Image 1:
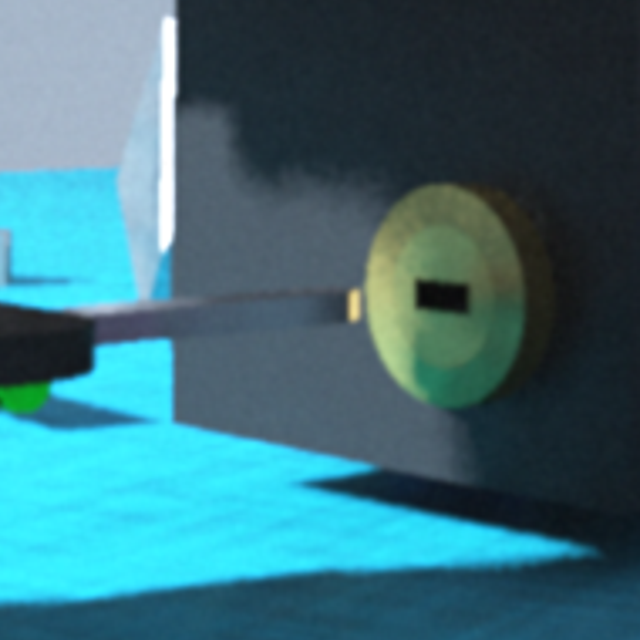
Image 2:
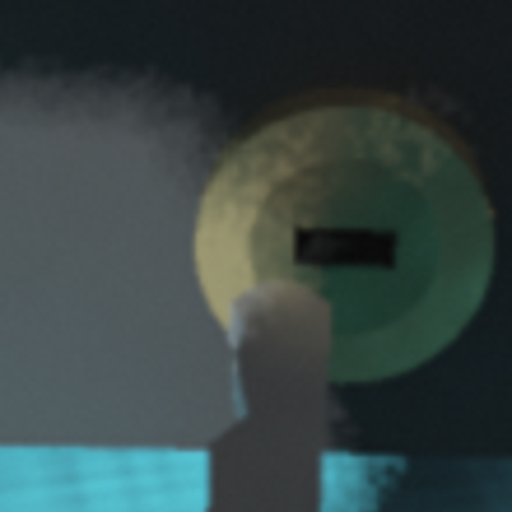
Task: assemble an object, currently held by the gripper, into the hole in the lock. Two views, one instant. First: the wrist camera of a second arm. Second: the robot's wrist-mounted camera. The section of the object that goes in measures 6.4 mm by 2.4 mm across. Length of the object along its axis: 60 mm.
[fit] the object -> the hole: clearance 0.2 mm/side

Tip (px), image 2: [279, 299]
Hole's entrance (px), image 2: [345, 247]
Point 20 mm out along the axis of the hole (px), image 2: [339, 401]
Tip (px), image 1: [350, 302]
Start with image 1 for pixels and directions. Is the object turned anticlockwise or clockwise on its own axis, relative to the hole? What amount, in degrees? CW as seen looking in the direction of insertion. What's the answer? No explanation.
0.0°
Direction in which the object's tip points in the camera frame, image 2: [-0.05, -0.24, 0.97]
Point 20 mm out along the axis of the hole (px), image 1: [263, 312]
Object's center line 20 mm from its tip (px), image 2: [260, 475]
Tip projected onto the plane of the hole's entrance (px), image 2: [284, 250]
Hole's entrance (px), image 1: [442, 296]
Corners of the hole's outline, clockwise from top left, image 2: [294, 226], [397, 229], [395, 268], [292, 265]
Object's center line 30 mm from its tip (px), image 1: [57, 327]
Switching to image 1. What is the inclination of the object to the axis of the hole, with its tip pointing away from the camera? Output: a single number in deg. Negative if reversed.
0.0
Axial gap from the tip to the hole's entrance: 7 mm
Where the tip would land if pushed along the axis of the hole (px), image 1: [410, 296]
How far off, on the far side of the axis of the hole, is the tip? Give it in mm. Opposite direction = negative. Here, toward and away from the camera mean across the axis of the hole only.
4
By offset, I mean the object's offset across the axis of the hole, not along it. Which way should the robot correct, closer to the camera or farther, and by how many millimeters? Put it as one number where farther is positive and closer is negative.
-4 mm
